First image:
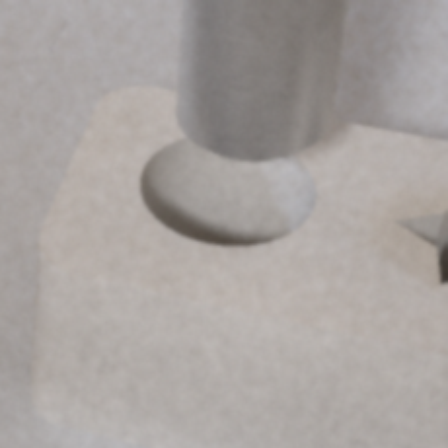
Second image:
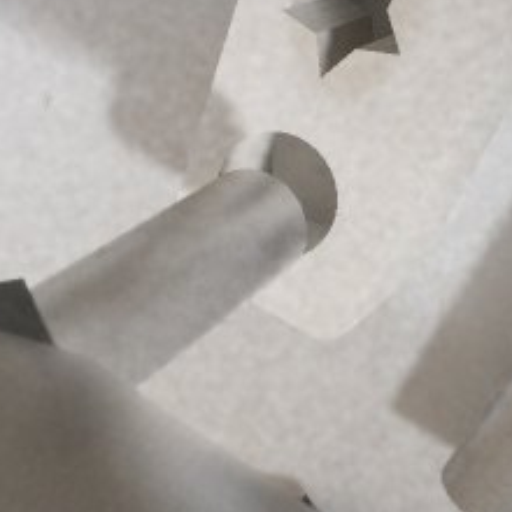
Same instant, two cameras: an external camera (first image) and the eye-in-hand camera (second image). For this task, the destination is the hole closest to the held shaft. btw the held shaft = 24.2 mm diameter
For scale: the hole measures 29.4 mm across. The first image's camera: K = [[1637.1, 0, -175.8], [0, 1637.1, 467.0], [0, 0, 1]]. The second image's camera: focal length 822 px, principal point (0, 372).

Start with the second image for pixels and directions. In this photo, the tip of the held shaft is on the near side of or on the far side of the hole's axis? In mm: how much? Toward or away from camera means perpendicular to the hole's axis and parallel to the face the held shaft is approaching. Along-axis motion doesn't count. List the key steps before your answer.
The second image: tip at (256, 222), hole at (273, 197)
The first image: tip at (252, 121), hole at (227, 187)
Let g be the gap along the axis, d the offset away from the second image's camera, and s the offset downward in the second image
s ≈ 2.9 mm
In the second image it looks 5.3 mm out along the axis: 0.53 g + 0.85 d - 0.01 s = 5.3
In the first image it looks 10.7 mm out along the axis: 0.77 g + 0.43 d - 0.48 s = 10.7
Solving: g = 18.7 mm, d = -5.4 mm
=> Near side, 5.4 mm
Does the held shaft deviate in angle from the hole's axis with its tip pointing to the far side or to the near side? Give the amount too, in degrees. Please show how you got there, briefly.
If it were straight, the held shaft would be seen about 34° from end-on
It's seen about 36° from end-on
Its tail end leans 36 - 34 = 2° to the far side, so its tip points to the near side
=> Near side, 2 deg
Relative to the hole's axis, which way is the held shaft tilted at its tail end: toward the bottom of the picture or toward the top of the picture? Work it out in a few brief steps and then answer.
Tip at (256, 222)
50 mm back along its center line: (106, 323)
If it were straight, that would be at (108, 310)
The difference has a component of 10.9 px toward the bottom of the picture
At about 5.79 px/mm, that's 10.9 / 5.79 = 1.9 mm
Its tail end leans asin(1.9 / 50) = 2° that way, so its tip points toward the top of the picture
=> Down
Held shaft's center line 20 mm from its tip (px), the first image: (263, 13)
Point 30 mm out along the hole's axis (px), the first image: (252, 39)
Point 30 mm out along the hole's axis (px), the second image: (201, 238)
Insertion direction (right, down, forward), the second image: [0.69, -0.41, 0.59]
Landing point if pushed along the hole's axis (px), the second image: (299, 197)
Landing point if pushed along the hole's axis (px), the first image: (236, 211)
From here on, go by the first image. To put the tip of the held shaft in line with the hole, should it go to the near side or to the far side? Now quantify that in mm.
Far side, 5.8 mm
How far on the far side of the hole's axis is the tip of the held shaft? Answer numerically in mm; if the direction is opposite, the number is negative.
-5.8
